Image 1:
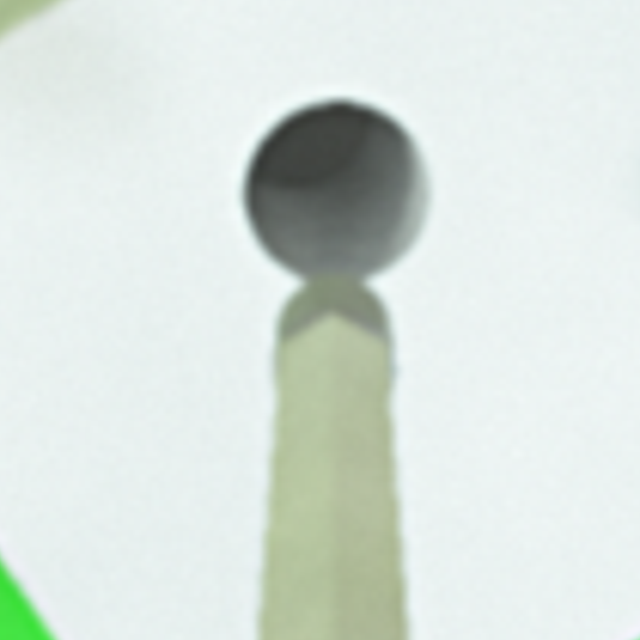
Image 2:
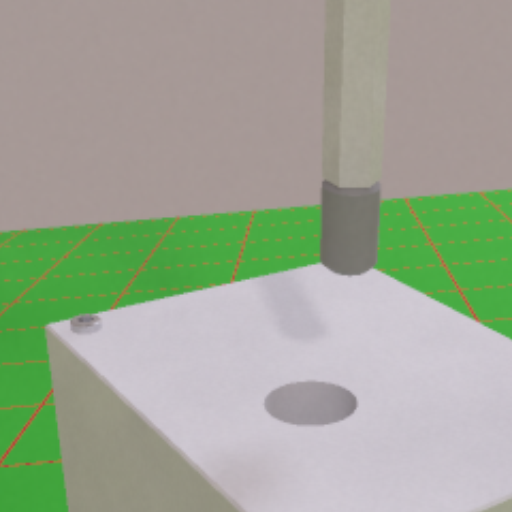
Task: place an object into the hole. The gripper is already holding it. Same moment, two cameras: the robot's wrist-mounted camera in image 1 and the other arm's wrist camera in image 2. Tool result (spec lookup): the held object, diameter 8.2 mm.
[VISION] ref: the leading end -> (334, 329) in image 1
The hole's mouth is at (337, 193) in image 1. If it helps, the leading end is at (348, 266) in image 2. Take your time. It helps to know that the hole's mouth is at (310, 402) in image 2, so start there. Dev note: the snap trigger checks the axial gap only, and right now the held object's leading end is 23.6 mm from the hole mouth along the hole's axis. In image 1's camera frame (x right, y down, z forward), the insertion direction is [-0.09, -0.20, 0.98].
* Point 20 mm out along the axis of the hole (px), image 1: (362, 242)
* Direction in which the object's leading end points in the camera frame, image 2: [-0.06, 0.85, 0.52]
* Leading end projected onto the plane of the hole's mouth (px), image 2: (345, 409)
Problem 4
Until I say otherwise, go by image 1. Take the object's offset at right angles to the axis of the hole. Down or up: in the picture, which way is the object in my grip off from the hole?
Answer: down
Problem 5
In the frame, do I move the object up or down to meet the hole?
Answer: up
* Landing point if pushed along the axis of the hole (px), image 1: (307, 262)
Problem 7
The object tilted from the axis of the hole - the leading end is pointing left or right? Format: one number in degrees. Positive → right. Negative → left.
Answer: +5
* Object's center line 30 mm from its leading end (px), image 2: (356, 56)
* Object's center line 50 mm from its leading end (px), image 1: (334, 544)
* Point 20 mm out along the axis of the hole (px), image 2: (311, 283)
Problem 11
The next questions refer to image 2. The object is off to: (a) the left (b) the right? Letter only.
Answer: b
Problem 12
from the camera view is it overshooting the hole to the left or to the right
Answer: to the right
